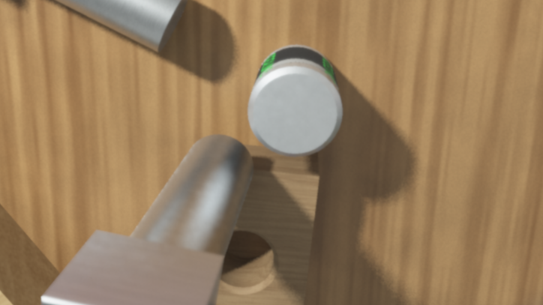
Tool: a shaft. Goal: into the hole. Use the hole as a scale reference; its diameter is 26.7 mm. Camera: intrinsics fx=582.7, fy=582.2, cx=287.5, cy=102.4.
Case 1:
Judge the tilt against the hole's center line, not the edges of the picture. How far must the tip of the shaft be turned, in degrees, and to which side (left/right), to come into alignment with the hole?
3 degrees, left
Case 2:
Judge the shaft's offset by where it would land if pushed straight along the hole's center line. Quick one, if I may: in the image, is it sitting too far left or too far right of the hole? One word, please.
left
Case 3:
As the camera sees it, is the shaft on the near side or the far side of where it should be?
the near side
